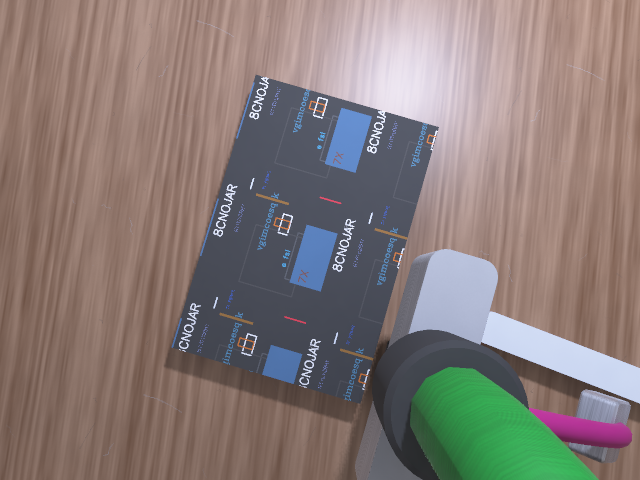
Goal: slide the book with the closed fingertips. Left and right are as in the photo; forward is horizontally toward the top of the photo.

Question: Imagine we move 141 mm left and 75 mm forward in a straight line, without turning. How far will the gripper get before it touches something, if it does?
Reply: About 10 mm
